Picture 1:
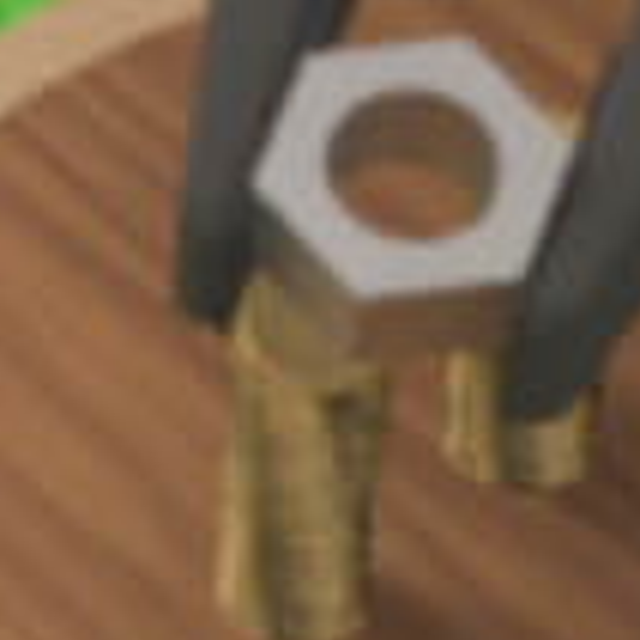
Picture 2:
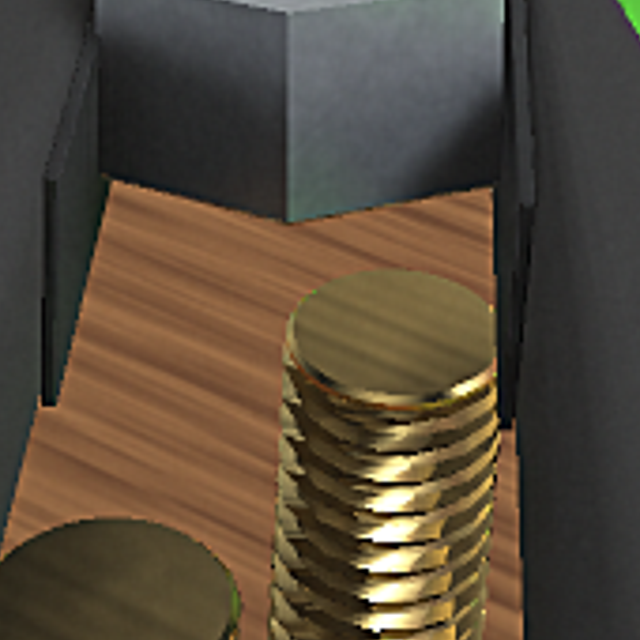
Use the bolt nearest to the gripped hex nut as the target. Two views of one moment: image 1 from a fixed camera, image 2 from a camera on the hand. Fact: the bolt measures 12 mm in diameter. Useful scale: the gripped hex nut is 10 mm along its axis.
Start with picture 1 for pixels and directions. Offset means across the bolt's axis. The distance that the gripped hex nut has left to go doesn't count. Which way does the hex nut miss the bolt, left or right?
right
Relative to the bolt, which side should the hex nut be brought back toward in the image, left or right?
Left
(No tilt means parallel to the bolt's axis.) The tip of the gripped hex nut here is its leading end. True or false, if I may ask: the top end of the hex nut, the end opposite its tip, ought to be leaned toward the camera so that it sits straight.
False
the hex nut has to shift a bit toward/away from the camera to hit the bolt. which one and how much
away, 0.7 mm
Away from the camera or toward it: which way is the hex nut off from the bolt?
toward
